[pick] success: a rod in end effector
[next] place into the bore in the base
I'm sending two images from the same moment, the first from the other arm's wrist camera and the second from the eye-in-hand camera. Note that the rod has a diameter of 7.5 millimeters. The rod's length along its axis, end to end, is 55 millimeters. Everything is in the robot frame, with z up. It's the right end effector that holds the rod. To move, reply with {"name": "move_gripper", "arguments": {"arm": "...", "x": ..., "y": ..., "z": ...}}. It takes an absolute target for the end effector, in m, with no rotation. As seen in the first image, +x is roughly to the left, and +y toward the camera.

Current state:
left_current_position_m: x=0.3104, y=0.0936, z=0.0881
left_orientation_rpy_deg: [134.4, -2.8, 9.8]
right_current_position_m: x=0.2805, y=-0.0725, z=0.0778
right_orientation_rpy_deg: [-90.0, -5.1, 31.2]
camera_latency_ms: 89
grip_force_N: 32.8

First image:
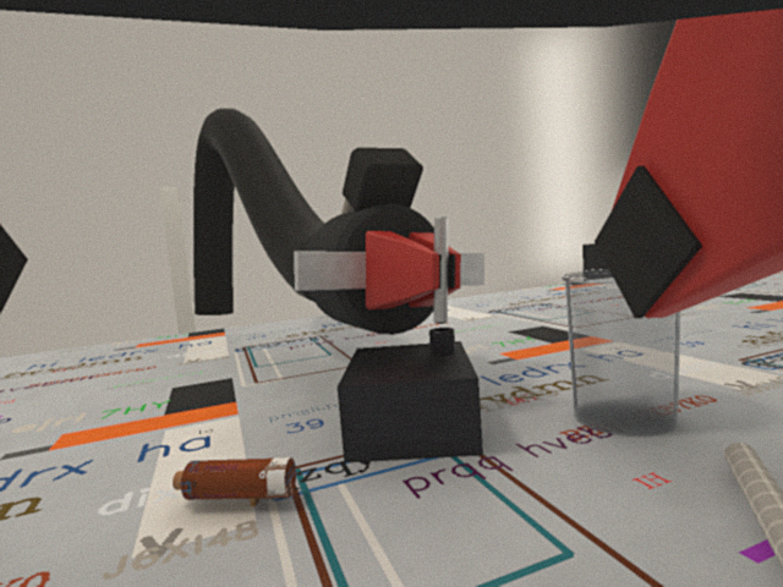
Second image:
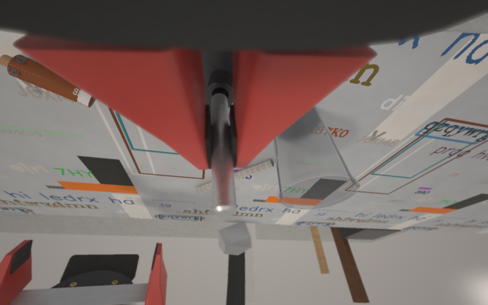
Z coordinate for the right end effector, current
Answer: 0.0778 m
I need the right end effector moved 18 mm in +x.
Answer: {"name": "move_gripper", "arguments": {"arm": "right", "x": 0.2985, "y": -0.0725, "z": 0.0778}}
